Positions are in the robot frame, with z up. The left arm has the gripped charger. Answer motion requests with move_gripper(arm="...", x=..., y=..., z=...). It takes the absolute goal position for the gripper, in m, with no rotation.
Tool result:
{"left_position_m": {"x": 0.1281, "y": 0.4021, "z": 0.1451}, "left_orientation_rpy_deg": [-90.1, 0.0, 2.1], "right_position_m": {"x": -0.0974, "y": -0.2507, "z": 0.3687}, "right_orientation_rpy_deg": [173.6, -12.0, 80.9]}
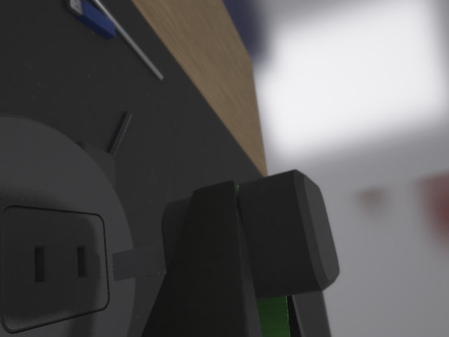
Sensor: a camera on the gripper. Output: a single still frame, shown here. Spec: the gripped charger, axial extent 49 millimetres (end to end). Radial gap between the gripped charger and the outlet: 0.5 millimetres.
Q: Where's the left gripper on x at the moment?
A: 0.1281
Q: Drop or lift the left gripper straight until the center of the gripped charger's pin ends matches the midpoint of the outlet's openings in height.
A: move_gripper(arm="left", x=0.1281, y=0.4021, z=0.1337)
